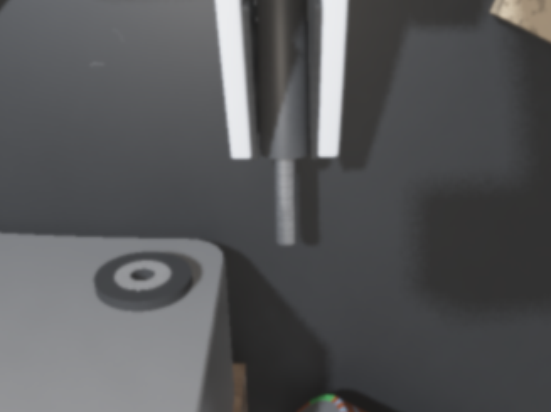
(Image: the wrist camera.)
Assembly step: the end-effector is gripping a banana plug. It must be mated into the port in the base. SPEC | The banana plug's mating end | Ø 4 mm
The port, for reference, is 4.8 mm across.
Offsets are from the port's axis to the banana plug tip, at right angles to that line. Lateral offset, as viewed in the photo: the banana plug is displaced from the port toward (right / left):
Right
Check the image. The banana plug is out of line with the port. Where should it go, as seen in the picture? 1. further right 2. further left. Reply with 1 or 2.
2
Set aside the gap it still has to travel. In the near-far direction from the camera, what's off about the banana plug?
It's too far from the camera.
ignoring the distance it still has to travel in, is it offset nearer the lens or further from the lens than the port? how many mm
further from the lens, 4.0 mm
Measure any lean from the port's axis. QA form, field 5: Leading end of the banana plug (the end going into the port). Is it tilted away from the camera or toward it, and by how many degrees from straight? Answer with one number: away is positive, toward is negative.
-5°
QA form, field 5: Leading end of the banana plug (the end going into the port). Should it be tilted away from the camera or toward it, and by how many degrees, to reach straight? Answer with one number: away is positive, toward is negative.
5°
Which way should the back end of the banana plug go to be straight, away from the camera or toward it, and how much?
Toward the camera, 5 degrees.
